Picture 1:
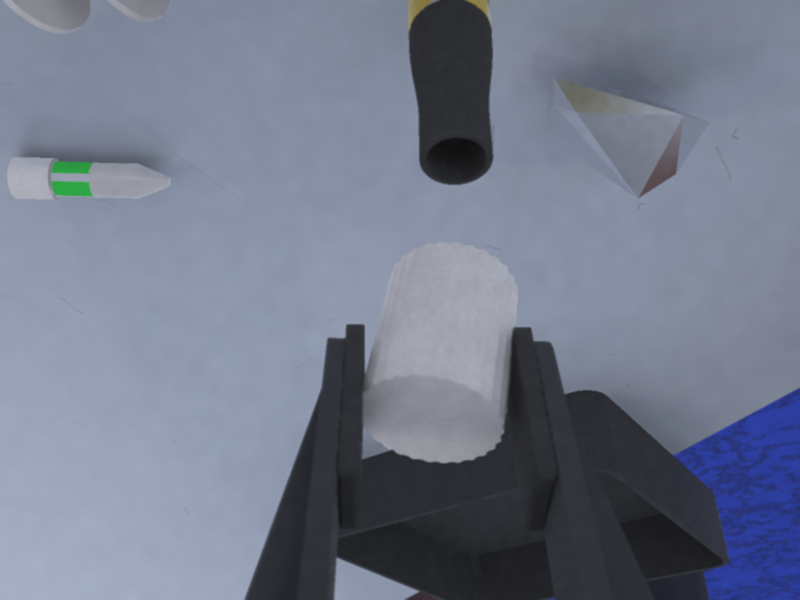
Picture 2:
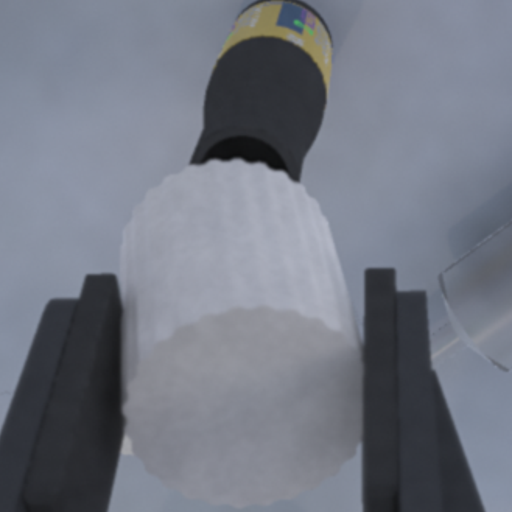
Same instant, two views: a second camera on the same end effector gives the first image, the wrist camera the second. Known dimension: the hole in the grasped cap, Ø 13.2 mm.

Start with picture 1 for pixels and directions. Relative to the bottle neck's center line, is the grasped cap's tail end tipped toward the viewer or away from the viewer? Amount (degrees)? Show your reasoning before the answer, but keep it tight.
If it were straight, the grasped cap would be seen about 54° from end-on
It's seen about 46° from end-on
Its tail end leans 54 - 46 = 8° toward the viewer, so its leading end points away from the viewer
Answer: 8° toward

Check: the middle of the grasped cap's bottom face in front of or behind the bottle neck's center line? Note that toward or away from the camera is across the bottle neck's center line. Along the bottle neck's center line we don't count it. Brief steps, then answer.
Picture 1: leading end at (453, 289), bottle neck at (456, 160)
Picture 2: leading end at (227, 254), bottle neck at (243, 179)
Let g be the gap along the axis, d the offset away from picture 1's camera, and s the offset to the right in picture 1
s ≈ -1.3 mm
In picture 1 it looks 18.4 mm out along the axis: 0.7 g + 0.71 d = 18.4
In picture 2 it looks 6.8 mm out along the axis: 0.35 g - 0.84 d + 0.4 s = 6.8
Solving: g = 24.7 mm, d = 1.6 mm
Answer: Behind

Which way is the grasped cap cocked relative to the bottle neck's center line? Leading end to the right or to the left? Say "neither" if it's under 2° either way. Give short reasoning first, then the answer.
Leading end at (453, 289)
20 mm back along its center line: (433, 400)
If it were straight, that would be at (458, 412)
The difference has a component of 23.9 px to the left
At about 7.73 px/mm, that's 23.9 / 7.73 = 3.1 mm
Its tail end leans asin(3.1 / 20) = 9° that way, so its leading end points to the right
Answer: Right

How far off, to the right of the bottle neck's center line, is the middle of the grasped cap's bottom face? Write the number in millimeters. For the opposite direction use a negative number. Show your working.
Leading end at (453, 289), bottle neck at (456, 160)
Gap along the axis ≈ 24.6 mm
Pushed straight on, it lands at (448, 168)
Its miss has a component of 8.1 px to the left
Scale that way ≈ 6.21 px/mm
Offset = 8.1 / 6.21 = 1.3 mm
Answer: -1.3
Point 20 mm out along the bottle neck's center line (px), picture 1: (460, 257)
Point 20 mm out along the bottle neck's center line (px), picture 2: (222, 253)
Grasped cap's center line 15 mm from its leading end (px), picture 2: (242, 348)
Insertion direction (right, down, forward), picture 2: [-0.02, -0.46, 0.89]
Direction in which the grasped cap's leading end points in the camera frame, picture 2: [-0.19, -0.56, 0.81]
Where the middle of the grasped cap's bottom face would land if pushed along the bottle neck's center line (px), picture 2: (252, 163)
